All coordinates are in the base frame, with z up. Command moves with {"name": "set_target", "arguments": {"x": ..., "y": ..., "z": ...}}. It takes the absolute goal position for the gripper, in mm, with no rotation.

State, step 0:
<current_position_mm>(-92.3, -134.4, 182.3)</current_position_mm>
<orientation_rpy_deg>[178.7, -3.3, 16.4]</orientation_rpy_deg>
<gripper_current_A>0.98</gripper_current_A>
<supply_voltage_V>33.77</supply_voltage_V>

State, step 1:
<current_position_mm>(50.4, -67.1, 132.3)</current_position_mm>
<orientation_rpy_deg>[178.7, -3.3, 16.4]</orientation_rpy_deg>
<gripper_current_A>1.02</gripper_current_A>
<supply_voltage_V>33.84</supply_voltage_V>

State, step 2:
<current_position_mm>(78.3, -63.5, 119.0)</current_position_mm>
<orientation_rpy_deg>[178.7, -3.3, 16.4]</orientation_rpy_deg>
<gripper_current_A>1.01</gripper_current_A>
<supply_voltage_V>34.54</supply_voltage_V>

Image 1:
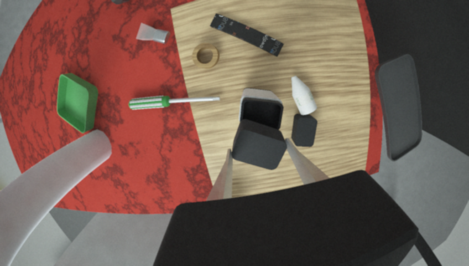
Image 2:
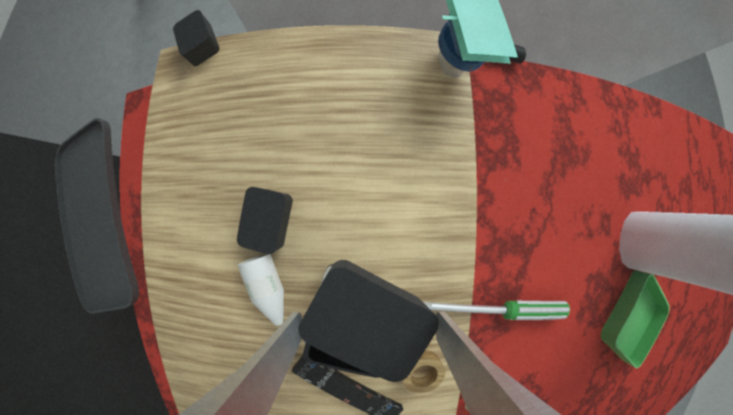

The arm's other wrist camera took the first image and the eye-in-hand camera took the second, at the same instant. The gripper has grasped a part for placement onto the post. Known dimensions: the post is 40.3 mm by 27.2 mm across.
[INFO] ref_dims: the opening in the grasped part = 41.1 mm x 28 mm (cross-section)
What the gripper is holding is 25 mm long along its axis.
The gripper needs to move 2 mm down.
{"name": "set_target", "arguments": {"x": 78.3, "y": -63.5, "z": 117.0}}

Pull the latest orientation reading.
[178.7, -3.3, 16.4]

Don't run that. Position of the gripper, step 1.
(50.4, -67.1, 132.3)

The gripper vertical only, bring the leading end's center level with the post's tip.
{"name": "set_target", "arguments": {"x": 78.3, "y": -63.5, "z": 114.9}}
